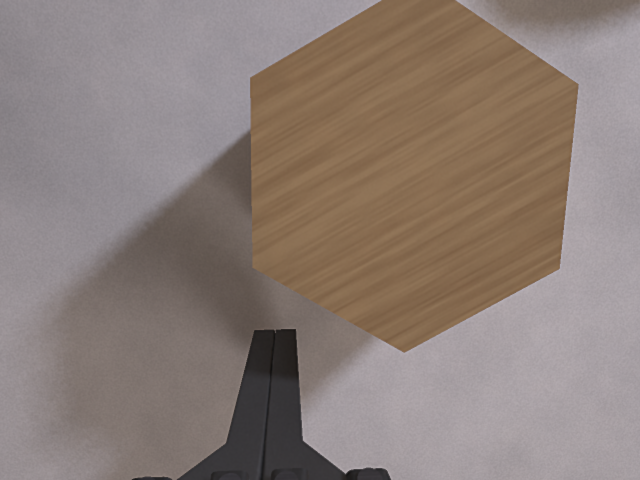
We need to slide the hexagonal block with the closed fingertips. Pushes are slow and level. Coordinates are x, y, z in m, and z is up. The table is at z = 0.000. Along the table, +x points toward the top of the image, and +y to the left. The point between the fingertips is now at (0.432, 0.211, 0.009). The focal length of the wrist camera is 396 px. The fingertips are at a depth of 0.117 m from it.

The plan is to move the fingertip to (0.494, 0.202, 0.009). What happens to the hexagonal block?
It slides, and turns clockwise by about 40° (seen from above).
